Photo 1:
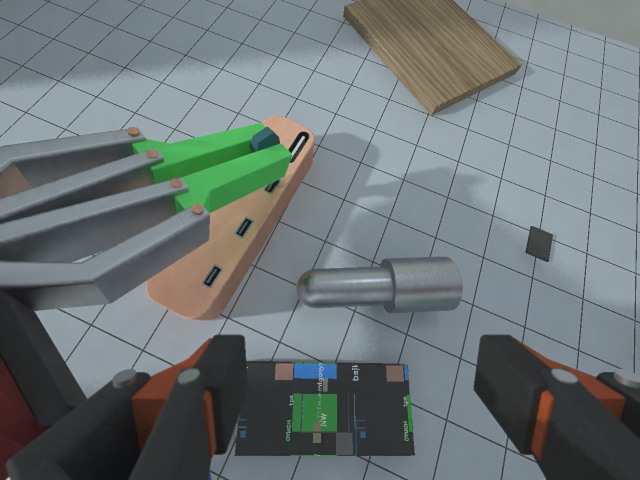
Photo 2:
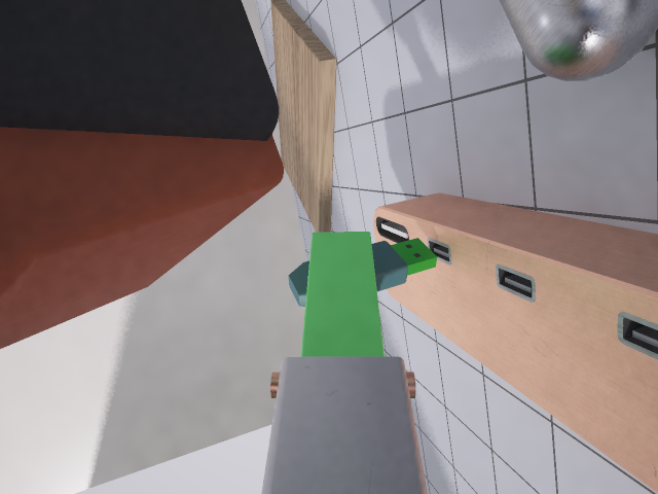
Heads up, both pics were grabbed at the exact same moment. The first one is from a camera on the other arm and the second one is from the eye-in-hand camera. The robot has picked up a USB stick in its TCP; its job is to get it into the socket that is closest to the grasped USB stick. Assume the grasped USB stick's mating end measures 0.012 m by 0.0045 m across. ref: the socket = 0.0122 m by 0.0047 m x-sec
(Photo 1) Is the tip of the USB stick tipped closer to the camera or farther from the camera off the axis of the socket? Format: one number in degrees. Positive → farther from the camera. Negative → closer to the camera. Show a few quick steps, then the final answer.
Tip at x=273, y=179
30 mm back along its center line: x=267, y=154
If it were straight, that would be at x=268, y=152
The difference has a component of 1.4 px closer to the camera
At about 1.45 px/mm, that's 1.4 / 1.45 = 1.0 mm
Its tail end leans asin(1.0 / 30) = 2° that way, so its tip points farther from the camera
So: 2
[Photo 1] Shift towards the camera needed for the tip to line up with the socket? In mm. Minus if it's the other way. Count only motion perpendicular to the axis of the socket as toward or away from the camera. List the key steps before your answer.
Photo 1: tip at x=273, y=179, socket at x=272, y=184
Photo 2: tip at x=427, y=251, socket at x=438, y=250
Let g be the gap along the axis, d the offset away from photo 1's camera, and s the offset to the right in photo 1
s ≈ 1.3 mm
In photo 1 it looks 3.1 mm out along the axis: 0.51 g + 0.86 d - 0.01 s = 3.1
In photo 2 it looks 3.8 mm out along the axis: 0.88 g + 0.45 d + 0.15 s = 3.8
Solving: g = 3.2 mm, d = 1.7 mm
So: 1.7
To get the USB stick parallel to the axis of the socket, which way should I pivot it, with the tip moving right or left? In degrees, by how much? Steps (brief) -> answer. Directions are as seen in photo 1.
Tip at x=273, y=179
30 mm back along its center line: x=267, y=154
If it were straight, that would be at x=268, y=152
The difference has a component of 1.3 px left
At about 1.73 px/mm, that's 1.3 / 1.73 = 0.8 mm
Its tail end leans asin(0.8 / 30) = 2° that way, so its tip points right
So: 2 degrees left
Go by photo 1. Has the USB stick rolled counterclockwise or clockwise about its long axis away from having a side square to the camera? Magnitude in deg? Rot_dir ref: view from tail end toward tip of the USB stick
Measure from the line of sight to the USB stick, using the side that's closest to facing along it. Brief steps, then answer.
Across its tip, its midline runs from x=266, y=184 to x=279, y=174
Square to the camera, that would run from x=264, y=181 to x=281, y=178
So it's rolled about 28° counterclockwise
So: 28 degrees counterclockwise
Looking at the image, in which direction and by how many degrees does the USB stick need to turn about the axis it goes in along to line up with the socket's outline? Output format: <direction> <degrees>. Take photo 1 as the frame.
counterclockwise 22
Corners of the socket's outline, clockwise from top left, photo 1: x=273, y=176, x=279, y=179, x=270, y=193, x=264, y=190
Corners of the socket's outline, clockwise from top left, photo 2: x=428, y=240, x=448, y=248, x=449, y=262, x=430, y=253
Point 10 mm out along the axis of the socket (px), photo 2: x=412, y=258
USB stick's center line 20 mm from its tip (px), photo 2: x=374, y=267
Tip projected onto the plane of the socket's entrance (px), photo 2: x=435, y=249
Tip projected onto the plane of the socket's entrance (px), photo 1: x=273, y=182
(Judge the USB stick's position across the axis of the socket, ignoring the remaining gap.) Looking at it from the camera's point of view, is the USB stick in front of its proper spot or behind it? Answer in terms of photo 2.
behind
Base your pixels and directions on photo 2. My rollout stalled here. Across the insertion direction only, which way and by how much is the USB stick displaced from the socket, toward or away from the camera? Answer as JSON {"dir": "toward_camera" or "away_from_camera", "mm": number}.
{"dir": "away_from_camera", "mm": 2.1}
